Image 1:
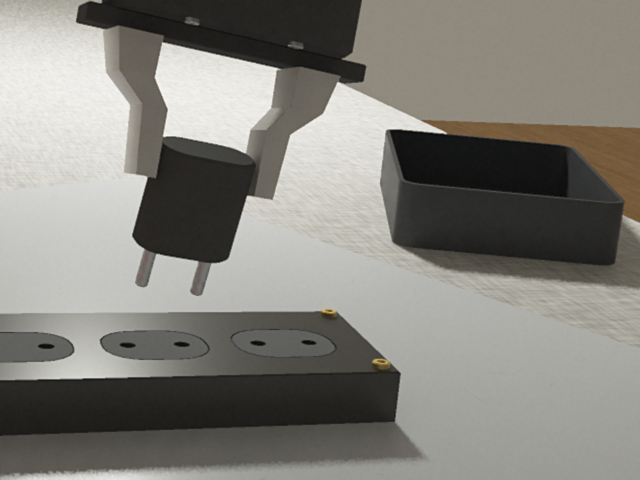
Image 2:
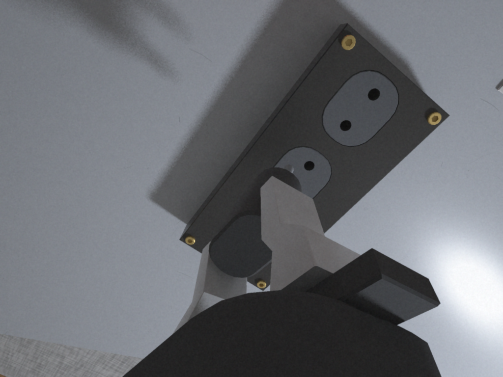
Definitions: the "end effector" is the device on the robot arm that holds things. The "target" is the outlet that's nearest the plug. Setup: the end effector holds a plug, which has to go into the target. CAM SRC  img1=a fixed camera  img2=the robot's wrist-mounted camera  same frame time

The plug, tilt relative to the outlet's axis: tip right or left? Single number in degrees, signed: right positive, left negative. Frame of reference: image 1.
-11
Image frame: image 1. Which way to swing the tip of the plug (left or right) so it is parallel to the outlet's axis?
right
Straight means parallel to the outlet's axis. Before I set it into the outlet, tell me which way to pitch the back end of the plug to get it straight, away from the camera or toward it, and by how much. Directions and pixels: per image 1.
Away from the camera by 5°
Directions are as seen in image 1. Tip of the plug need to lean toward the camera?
Yes
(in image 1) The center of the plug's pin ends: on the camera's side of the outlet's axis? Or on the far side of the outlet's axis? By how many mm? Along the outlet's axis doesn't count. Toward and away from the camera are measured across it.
14.7 mm to the camera's side
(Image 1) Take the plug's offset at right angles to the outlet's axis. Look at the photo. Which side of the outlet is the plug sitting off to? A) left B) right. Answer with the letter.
B
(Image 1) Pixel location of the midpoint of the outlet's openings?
(154, 344)
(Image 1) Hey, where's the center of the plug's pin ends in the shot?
(168, 289)
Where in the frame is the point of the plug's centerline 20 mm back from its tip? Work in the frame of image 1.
(184, 234)
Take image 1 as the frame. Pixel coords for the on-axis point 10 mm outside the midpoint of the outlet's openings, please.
(156, 317)
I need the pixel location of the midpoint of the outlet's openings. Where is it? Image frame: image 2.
(297, 178)
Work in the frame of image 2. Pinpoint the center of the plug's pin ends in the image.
(276, 181)
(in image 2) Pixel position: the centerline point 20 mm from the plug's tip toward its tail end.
(265, 203)
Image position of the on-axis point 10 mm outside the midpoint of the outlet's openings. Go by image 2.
(298, 186)
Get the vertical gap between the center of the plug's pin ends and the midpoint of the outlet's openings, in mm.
24.7
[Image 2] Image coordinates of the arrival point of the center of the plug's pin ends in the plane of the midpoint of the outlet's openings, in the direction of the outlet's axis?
(276, 162)
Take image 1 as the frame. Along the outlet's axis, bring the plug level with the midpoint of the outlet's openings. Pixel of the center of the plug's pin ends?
(163, 359)
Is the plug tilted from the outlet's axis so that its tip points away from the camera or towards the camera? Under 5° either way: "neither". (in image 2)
neither
